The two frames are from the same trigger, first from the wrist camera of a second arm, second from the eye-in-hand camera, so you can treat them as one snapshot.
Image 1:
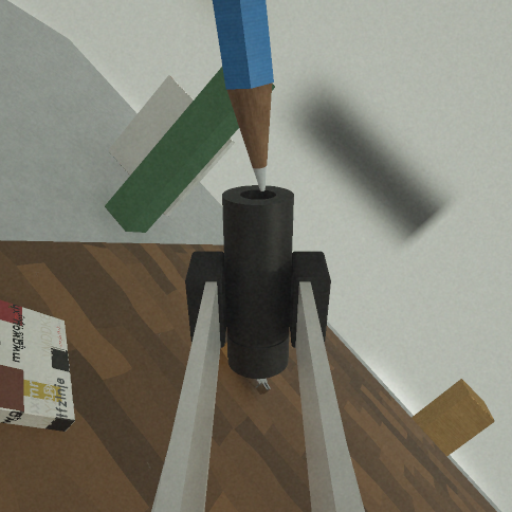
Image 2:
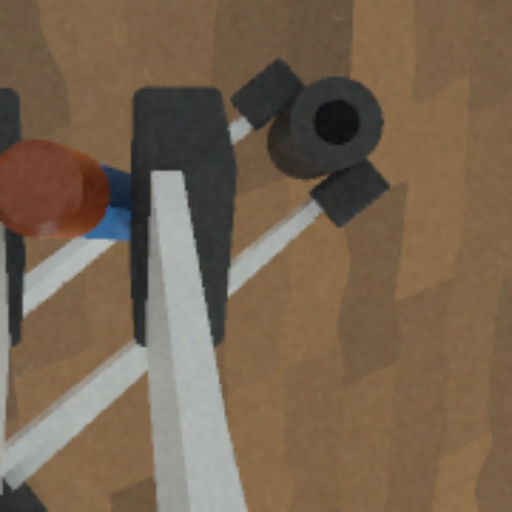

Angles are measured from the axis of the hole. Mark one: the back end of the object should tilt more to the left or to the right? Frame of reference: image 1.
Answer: right
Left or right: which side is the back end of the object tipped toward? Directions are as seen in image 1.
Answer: Left
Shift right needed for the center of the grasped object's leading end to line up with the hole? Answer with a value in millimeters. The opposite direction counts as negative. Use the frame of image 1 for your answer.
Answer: -1.0
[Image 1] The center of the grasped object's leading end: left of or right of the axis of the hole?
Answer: right
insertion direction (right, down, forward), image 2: [0.09, 0.07, 0.99]
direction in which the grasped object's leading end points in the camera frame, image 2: [0.26, 0.09, 0.96]
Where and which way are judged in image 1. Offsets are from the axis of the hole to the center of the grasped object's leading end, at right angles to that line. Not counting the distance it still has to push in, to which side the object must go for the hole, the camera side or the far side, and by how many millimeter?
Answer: To the far side, 33.7 mm.
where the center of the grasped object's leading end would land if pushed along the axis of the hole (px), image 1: [262, 239]
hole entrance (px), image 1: [258, 194]
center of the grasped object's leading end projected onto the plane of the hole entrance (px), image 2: [217, 225]
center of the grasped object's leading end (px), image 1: [262, 190]
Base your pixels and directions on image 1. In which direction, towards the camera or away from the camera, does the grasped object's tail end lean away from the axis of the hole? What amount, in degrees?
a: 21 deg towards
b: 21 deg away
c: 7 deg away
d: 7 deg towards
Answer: d
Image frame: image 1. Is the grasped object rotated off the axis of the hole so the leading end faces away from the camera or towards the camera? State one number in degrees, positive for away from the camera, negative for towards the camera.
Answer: 7
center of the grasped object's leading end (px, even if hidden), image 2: [219, 224]
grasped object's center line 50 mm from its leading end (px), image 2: [181, 217]
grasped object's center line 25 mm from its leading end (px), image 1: [244, 49]
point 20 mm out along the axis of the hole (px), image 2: [351, 112]
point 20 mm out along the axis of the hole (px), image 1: [258, 117]
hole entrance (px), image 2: [336, 122]
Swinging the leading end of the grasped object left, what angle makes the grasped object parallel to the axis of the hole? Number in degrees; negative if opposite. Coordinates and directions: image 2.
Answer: 10
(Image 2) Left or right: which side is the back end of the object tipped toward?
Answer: Left
